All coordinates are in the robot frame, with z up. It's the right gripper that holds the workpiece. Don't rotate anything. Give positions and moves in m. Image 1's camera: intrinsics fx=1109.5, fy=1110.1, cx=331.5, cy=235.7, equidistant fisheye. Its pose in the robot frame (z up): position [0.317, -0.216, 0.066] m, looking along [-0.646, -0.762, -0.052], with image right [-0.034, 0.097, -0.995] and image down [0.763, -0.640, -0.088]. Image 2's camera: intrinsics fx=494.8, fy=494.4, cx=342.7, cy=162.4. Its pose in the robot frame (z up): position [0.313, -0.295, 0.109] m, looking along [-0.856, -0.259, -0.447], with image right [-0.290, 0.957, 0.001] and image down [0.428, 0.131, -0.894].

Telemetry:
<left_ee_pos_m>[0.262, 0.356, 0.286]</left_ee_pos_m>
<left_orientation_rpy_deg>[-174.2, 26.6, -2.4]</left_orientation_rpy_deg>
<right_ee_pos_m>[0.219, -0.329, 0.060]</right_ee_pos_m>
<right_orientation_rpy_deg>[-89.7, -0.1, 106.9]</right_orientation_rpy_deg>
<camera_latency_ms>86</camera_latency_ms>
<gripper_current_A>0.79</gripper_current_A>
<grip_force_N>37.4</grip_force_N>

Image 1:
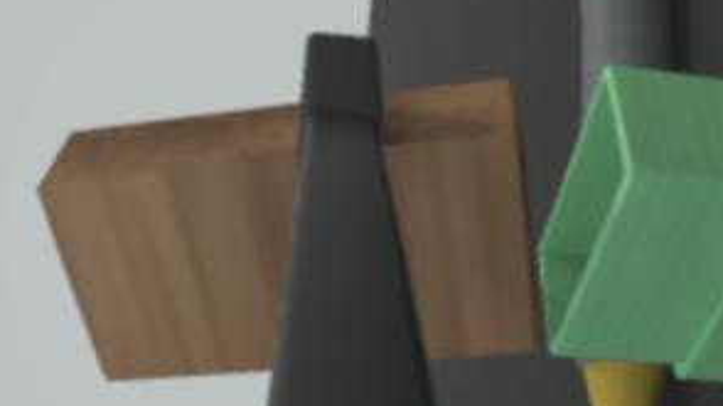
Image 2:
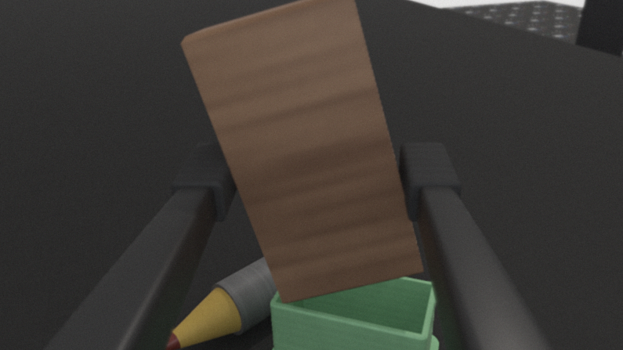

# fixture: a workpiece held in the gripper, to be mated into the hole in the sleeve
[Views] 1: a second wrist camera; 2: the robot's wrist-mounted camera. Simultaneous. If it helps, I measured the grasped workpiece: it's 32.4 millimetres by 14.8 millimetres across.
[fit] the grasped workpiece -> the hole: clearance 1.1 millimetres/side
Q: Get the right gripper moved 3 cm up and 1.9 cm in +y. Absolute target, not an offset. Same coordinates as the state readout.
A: [0.219, -0.310, 0.090]
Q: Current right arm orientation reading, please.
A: [-89.7, -0.1, 106.9]
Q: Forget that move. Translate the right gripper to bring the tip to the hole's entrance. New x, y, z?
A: [0.219, -0.328, 0.054]
